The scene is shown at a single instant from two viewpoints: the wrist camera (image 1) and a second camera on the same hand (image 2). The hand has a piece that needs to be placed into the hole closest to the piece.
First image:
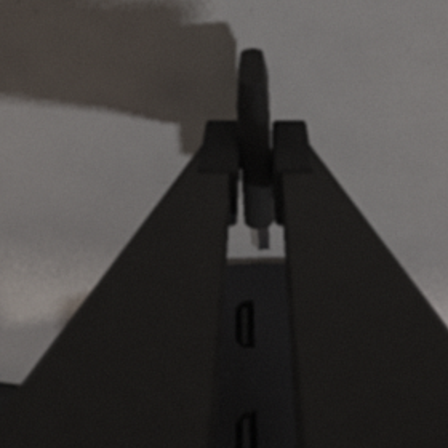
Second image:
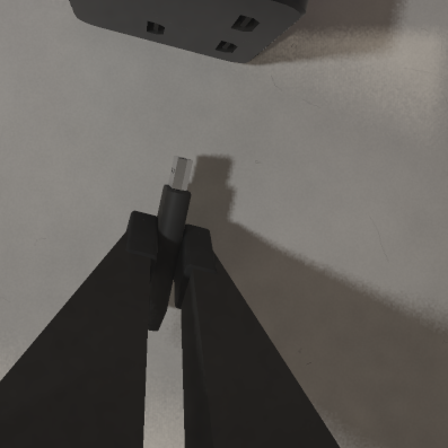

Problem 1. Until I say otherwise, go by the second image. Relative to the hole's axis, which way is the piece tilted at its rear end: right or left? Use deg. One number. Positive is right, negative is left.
2
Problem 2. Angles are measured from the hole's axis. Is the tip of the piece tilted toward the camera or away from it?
toward
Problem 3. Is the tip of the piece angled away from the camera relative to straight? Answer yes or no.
no
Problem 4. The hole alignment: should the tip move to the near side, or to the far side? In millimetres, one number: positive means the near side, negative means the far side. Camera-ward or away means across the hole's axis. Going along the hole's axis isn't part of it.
0.3
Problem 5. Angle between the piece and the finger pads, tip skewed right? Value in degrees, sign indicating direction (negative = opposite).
-3
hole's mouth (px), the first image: (244, 323)
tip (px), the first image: (260, 229)
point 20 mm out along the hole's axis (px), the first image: (244, 271)
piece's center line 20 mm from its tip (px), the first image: (257, 165)
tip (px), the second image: (183, 157)
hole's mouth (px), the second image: (226, 47)
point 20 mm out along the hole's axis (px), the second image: (209, 113)
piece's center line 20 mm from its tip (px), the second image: (169, 226)
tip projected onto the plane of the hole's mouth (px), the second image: (212, 44)
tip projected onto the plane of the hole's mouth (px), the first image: (260, 321)
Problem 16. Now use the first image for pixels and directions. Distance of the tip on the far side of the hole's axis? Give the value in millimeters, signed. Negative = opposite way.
0.7
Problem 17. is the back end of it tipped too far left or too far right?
left
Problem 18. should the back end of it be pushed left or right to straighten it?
right
